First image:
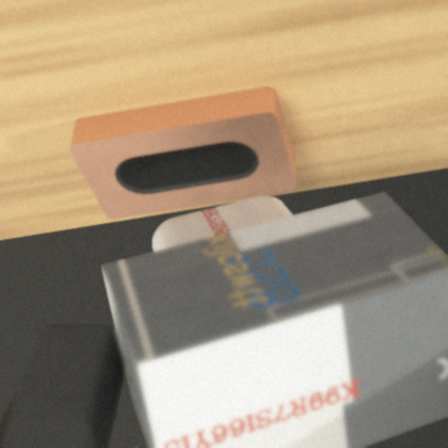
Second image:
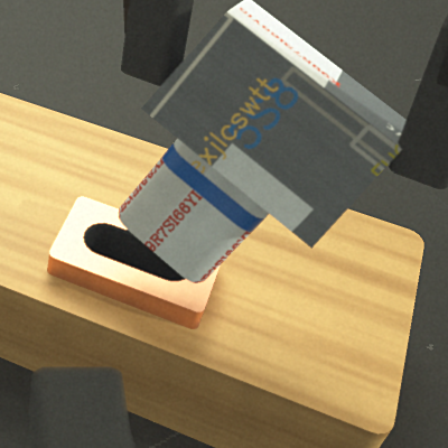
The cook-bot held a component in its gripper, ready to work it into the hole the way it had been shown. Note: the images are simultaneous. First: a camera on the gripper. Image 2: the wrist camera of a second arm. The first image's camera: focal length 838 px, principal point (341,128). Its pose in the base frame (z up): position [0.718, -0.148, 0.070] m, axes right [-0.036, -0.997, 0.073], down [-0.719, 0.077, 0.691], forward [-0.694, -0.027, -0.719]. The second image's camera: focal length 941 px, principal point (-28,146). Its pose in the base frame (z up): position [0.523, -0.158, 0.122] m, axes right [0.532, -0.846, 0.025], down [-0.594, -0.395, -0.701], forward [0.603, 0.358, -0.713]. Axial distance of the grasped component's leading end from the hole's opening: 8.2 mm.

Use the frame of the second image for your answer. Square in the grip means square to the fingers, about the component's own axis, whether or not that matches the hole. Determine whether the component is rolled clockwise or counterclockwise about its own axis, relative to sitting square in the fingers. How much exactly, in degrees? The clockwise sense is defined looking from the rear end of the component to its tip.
6° counterclockwise
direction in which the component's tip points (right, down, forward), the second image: [-0.50, 0.72, 0.48]

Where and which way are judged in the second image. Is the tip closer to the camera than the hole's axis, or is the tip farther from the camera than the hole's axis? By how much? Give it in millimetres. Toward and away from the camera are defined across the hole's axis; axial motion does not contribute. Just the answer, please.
4.5 mm closer

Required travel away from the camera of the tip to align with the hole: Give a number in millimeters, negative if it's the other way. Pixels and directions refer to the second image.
4.5
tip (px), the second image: (159,246)

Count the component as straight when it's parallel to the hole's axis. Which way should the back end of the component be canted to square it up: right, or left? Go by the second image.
It should be canted left.

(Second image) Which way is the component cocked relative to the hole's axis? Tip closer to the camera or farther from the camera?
closer

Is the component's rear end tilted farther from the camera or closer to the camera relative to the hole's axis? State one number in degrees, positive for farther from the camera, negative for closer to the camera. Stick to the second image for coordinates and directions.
20

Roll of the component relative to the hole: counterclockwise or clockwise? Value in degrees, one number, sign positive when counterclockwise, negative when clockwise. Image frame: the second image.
-9

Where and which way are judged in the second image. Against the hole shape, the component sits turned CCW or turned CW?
CW
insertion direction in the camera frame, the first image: [-0.07, -0.69, 0.72]
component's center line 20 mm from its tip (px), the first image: (259,291)
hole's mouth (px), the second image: (137,251)
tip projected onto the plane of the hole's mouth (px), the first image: (221,182)
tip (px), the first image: (219,226)
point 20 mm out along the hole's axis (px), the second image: (155,177)
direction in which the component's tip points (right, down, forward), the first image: [-0.36, -0.28, 0.89]
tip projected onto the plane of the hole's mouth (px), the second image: (151,275)
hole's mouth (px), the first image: (187,168)
